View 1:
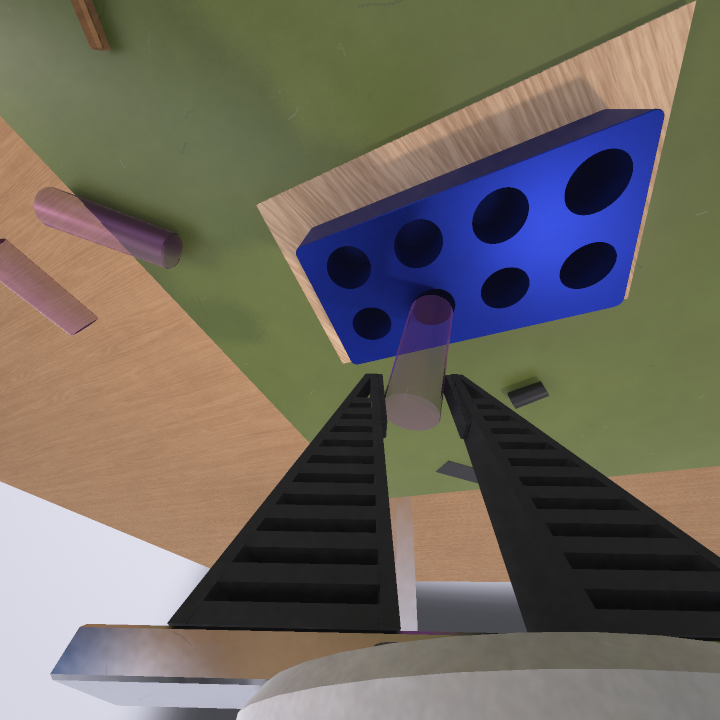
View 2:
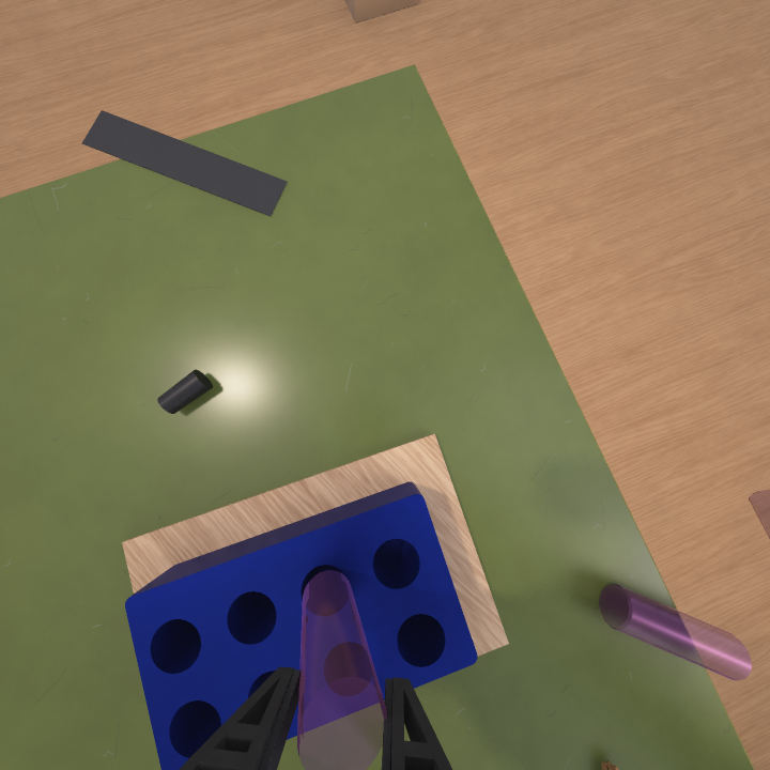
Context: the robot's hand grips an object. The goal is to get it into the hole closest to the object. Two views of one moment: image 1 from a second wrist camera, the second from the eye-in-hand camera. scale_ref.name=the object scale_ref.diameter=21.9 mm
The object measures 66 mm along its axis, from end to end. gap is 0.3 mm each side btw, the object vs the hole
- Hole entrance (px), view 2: [325, 590]
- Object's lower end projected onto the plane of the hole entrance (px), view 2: [328, 590]
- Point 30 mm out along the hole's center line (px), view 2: [312, 634]
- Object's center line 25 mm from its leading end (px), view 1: [424, 342]
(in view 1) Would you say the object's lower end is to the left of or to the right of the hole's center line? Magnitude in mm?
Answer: 2 mm left
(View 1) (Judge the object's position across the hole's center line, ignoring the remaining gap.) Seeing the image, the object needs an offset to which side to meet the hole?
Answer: The right
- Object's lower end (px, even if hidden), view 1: [431, 312]
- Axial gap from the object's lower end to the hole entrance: 5 mm
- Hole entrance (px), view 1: [433, 307]
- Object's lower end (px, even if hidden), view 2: [327, 595]
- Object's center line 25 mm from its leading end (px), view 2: [331, 628]
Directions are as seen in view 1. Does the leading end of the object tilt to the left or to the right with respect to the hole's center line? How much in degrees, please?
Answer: 12° right
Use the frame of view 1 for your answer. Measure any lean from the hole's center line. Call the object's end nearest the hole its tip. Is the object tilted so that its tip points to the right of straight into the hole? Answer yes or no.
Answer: yes
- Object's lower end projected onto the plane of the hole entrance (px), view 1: [430, 307]
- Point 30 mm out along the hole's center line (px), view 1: [440, 341]
